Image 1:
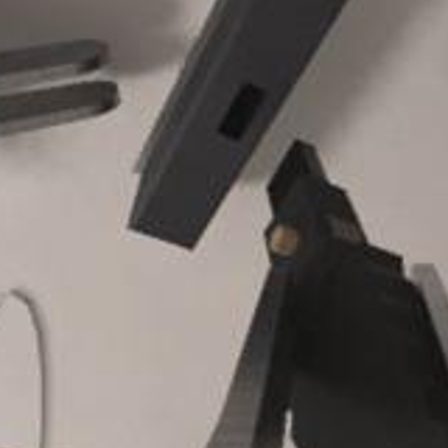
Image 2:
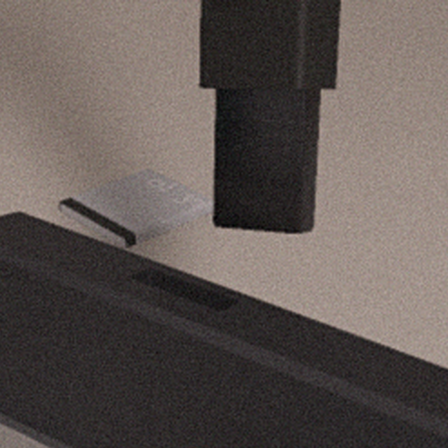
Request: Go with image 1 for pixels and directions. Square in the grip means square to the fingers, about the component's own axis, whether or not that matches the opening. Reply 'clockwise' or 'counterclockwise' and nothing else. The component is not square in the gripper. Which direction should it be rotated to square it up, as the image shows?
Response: counterclockwise

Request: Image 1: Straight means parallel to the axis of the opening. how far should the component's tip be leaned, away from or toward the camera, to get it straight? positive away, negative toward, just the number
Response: -9.8°

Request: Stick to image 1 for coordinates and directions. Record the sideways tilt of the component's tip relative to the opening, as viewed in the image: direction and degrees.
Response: Left, 9.2°

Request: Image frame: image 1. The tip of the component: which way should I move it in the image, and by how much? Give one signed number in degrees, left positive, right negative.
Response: -9.2°

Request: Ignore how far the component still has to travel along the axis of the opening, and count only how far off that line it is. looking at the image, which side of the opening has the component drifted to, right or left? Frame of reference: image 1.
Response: right

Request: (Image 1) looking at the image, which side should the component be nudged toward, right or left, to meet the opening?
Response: left

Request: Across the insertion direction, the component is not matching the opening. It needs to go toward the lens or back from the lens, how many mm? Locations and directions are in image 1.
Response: Toward the lens, 9.9 mm.
